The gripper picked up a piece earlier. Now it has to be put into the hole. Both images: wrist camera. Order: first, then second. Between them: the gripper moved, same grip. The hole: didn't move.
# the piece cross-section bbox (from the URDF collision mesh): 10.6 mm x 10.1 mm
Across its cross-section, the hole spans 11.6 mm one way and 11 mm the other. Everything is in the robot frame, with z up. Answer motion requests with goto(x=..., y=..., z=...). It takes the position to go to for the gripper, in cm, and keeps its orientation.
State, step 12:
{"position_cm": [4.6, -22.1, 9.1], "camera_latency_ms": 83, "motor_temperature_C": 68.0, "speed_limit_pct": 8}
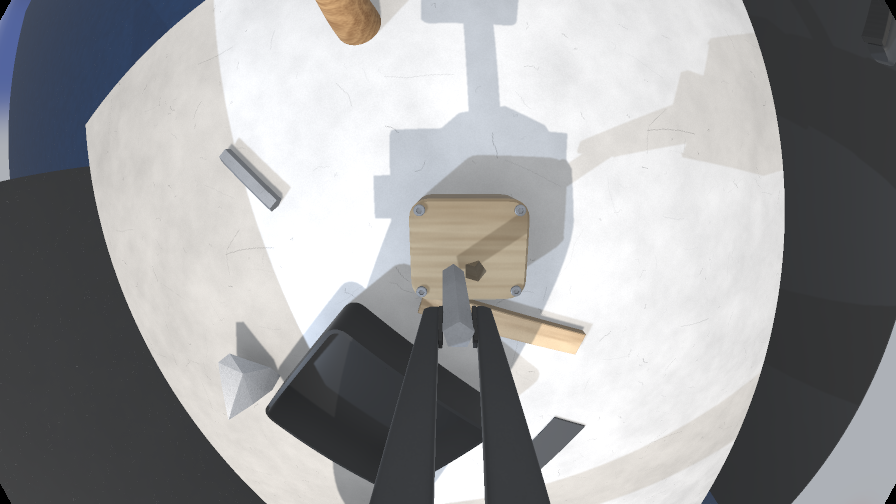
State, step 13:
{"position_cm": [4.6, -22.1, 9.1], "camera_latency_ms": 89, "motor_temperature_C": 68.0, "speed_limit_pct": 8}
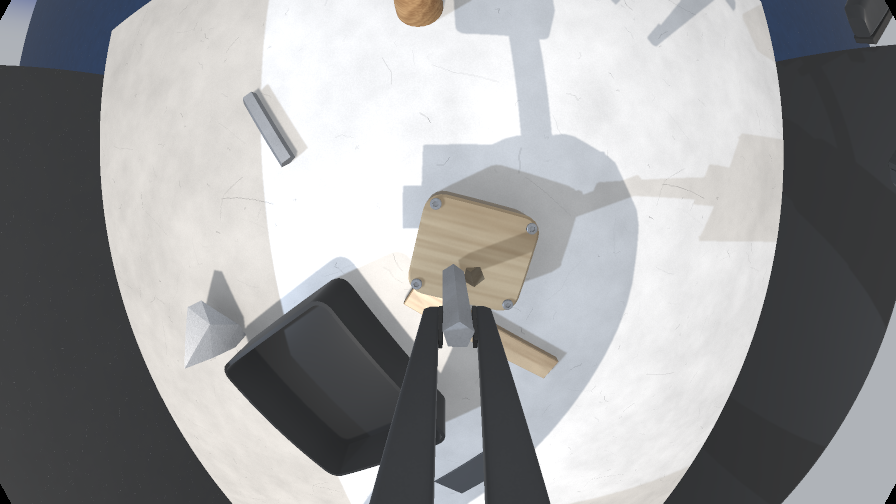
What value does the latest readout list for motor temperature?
68.0 C
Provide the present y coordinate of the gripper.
-22.1
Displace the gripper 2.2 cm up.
goto(x=4.6, y=-22.1, z=11.3)
